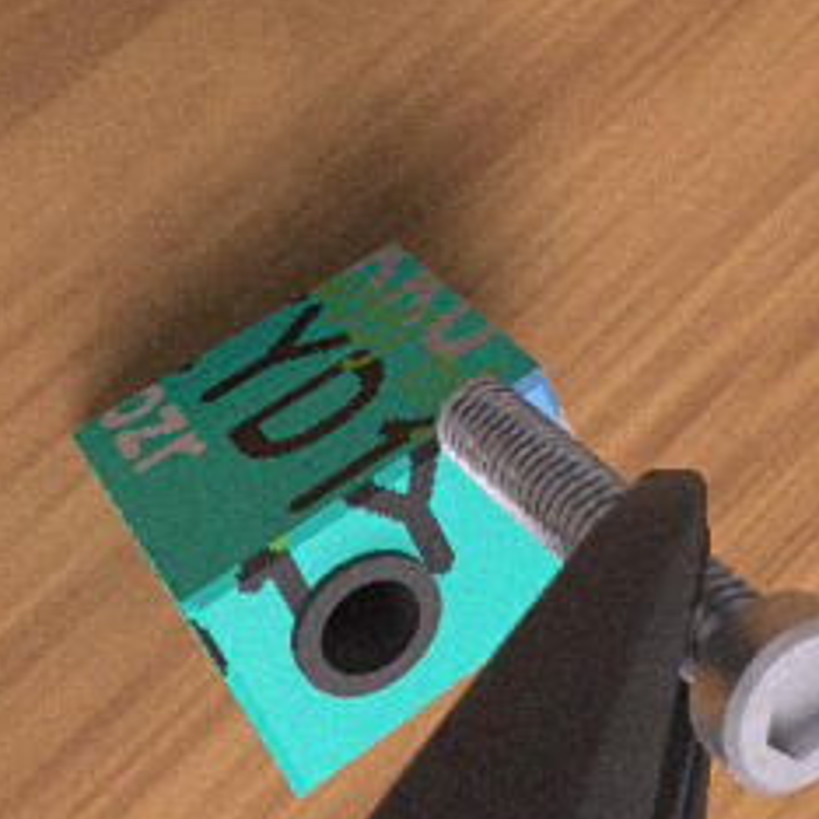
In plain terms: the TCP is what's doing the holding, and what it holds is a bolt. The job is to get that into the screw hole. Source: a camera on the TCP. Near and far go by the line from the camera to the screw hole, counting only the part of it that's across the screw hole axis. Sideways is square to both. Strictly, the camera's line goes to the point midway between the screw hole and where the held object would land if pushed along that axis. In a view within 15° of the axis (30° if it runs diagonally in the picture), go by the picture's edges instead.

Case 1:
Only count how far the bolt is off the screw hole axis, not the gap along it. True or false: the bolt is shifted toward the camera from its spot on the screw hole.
True

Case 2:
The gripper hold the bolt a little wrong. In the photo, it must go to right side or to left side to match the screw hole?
Left side

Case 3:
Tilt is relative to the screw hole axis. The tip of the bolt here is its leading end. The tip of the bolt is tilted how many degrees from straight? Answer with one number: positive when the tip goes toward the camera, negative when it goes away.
-2°
